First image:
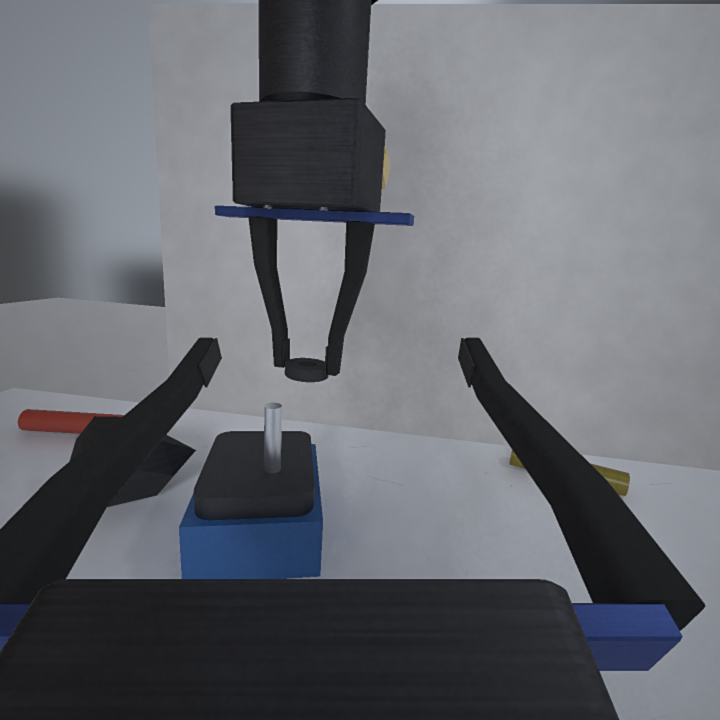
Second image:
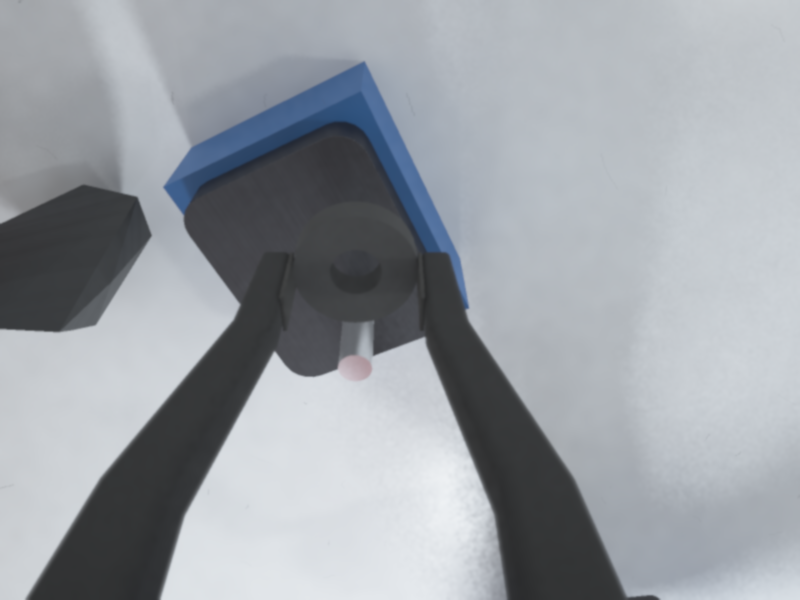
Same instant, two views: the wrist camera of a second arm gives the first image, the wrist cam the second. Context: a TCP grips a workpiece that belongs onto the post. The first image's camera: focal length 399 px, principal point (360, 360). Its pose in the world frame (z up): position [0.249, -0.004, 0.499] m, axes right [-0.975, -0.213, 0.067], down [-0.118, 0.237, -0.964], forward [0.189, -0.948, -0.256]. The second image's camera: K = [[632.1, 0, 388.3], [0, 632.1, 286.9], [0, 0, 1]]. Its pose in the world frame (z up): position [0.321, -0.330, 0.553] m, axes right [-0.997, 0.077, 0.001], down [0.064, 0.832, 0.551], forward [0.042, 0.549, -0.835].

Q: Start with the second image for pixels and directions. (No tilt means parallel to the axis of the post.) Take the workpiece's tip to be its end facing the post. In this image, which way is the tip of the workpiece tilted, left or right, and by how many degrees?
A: Left, 2 degrees

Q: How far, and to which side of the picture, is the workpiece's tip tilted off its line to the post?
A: 2° to the left

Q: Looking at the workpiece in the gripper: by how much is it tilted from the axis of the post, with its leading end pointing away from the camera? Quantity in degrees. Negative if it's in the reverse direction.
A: 0

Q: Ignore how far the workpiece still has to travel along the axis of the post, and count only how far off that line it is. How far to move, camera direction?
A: 43.1 mm away from the camera.

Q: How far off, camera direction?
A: 43.1 mm too close to the camera.
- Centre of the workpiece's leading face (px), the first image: (306, 375)
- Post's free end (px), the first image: (273, 405)
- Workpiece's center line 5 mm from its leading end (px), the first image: (307, 368)
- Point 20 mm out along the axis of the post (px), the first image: (273, 373)
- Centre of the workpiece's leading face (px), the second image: (356, 255)
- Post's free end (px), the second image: (355, 368)
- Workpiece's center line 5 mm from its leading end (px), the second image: (356, 265)
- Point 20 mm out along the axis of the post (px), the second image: (351, 417)
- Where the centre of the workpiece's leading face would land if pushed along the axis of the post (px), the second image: (357, 241)
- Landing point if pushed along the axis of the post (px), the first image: (306, 385)

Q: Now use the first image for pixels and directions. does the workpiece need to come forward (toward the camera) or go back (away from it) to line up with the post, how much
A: forward, 38.1 mm

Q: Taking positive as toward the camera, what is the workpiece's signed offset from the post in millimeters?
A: -38.1 mm
